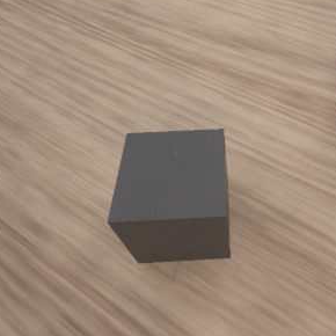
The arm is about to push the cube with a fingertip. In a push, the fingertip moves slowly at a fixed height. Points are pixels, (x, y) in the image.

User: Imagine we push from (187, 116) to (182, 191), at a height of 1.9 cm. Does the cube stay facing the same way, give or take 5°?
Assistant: Yes.
